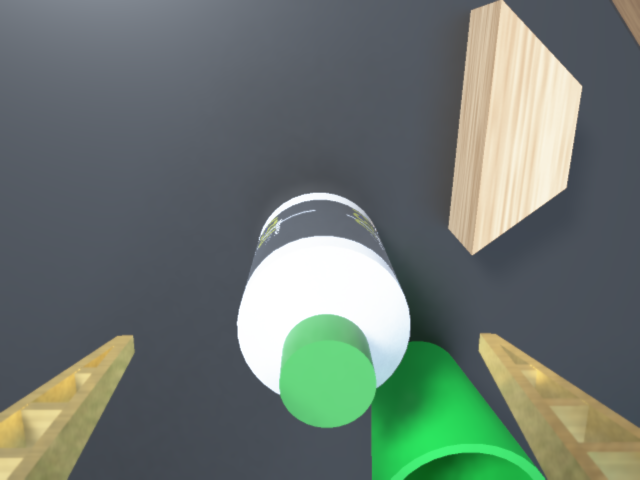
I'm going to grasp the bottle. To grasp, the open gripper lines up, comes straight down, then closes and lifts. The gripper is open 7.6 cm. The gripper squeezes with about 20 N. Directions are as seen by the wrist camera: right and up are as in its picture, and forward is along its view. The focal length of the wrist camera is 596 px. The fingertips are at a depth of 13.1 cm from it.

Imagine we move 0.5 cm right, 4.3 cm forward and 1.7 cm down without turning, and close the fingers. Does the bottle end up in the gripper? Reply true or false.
true

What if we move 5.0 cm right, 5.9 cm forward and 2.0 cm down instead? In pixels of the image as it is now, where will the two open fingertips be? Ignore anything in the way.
(350, 373) and (588, 371)

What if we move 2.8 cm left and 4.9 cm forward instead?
(91, 315) and (343, 314)

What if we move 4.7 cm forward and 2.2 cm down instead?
(182, 389) and (437, 387)

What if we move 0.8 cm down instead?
(133, 381) and (479, 378)

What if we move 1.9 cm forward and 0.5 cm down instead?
(157, 352) and (459, 350)

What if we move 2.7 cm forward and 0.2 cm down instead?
(165, 332) and (452, 330)
